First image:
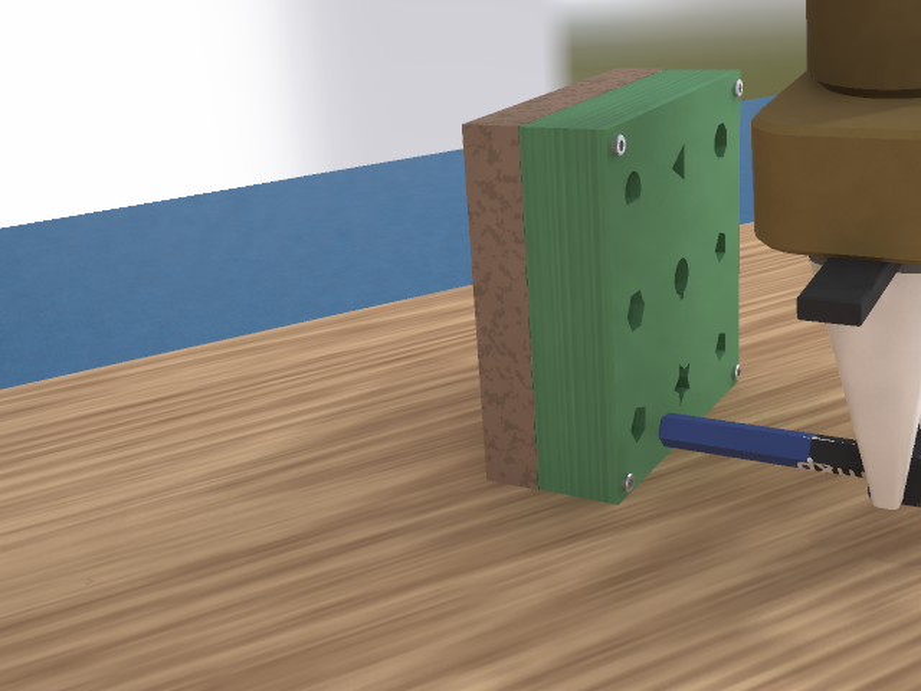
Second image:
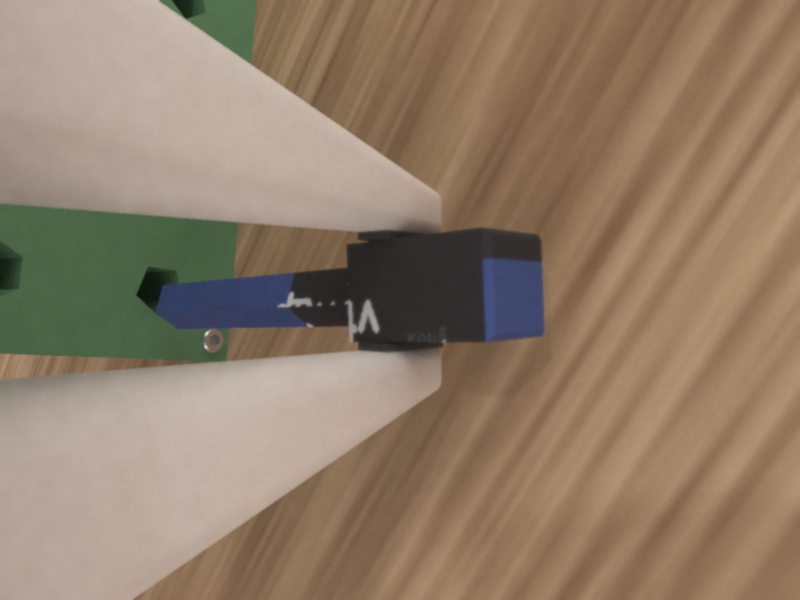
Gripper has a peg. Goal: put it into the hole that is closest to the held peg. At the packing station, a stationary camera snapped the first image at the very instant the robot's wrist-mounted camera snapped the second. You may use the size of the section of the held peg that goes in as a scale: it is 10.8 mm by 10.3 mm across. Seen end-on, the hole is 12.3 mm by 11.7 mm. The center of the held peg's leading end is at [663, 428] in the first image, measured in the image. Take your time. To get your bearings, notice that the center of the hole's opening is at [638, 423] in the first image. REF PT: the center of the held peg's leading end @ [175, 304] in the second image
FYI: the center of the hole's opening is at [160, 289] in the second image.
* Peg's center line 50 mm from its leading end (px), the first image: [825, 453]
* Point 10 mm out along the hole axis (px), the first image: [668, 428]
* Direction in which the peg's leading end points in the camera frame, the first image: [-0.87, -0.11, 0.48]
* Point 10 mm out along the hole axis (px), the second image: [182, 288]
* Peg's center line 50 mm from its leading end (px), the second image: [322, 296]
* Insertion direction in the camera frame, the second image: [-0.75, 0.01, 0.66]
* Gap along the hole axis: 10.1 mm
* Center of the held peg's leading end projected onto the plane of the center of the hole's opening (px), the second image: [153, 304]
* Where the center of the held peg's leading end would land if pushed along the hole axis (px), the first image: [633, 423]

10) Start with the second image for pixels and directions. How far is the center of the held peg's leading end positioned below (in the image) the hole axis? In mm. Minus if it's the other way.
3.7

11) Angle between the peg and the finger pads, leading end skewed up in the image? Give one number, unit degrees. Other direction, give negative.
-3

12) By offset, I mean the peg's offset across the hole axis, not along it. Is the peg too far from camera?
No

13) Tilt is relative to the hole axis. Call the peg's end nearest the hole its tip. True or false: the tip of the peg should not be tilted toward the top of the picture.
False

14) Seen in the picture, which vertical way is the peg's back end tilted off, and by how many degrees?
Up, 2°

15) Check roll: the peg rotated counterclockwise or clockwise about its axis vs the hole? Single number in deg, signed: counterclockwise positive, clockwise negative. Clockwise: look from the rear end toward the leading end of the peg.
6

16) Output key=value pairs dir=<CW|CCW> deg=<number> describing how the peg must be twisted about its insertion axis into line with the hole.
dir=CW deg=6
